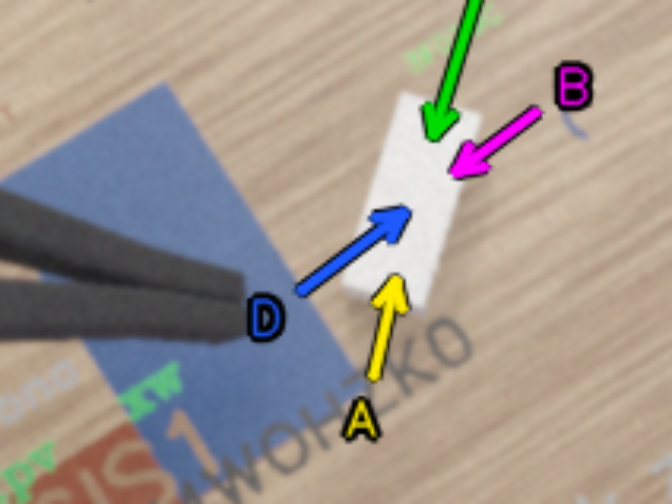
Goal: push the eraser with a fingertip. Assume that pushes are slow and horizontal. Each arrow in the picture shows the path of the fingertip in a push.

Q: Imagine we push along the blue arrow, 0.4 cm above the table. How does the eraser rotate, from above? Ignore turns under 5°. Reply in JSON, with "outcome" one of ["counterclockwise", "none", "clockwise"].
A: {"outcome": "counterclockwise"}
